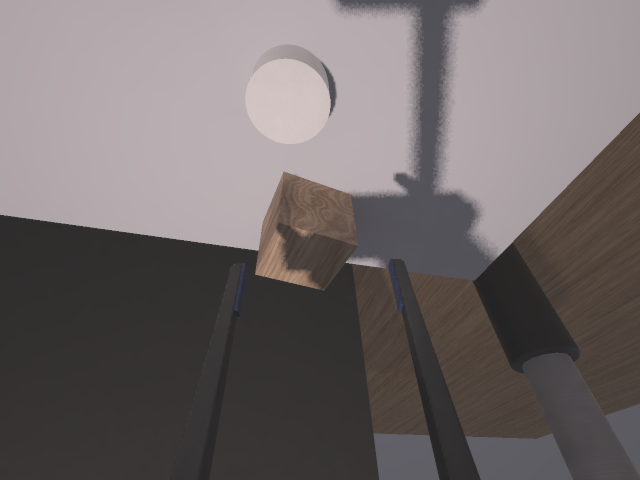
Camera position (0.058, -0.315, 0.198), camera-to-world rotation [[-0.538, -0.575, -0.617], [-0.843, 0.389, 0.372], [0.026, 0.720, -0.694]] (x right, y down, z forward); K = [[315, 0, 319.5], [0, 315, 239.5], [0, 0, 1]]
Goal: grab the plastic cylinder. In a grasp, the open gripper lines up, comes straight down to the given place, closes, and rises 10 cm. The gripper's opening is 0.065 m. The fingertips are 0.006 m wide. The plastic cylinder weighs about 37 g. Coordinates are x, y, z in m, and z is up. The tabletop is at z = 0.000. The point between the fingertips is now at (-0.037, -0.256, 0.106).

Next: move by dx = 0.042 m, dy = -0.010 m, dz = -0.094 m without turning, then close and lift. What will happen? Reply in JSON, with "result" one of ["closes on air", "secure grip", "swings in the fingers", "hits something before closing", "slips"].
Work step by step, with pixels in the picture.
Open fingertips: (232, 92) and (345, 89)
Their height above the table: 0.011 m
Way in: clear.
The fingers overlap it by 0.013 m from their tips.
Width at the pads: 0.045 m
Once gripped, the pads press on it head-on.
Weight: about 37 g
Center of mass: (289, 96), 0.003 m horizontally from the middle of where it's gripped
The pads can hold that.
Answer: {"result": "secure grip"}

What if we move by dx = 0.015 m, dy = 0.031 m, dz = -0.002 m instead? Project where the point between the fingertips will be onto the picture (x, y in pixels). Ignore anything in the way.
(245, 267)

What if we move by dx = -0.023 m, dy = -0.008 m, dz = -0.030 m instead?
(351, 240)

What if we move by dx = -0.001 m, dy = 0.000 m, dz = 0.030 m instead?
(320, 324)

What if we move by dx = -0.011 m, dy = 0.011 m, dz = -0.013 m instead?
(310, 263)
